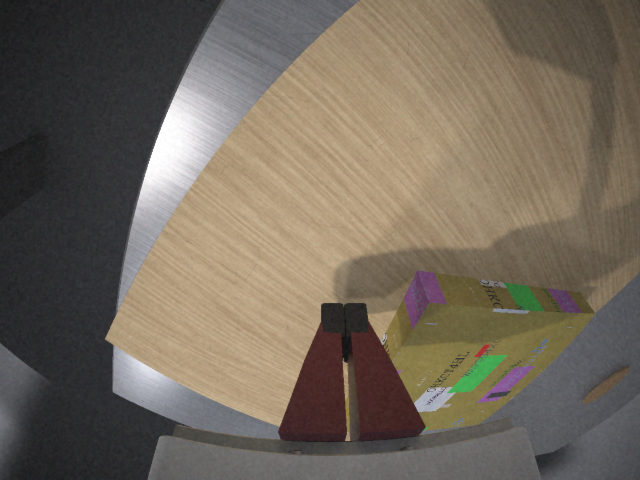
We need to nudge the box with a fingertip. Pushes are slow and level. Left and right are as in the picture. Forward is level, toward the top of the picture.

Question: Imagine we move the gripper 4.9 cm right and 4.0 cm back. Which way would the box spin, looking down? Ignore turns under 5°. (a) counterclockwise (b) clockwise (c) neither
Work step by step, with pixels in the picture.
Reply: The push goes from (342, 317) to (421, 358).
In the picture, it goes mostly right.
The center of mass is at (461, 376).
The push's line passes through the center of mass.
Pushing right, through the center of mass, slides it with almost no turn.
Answer: c
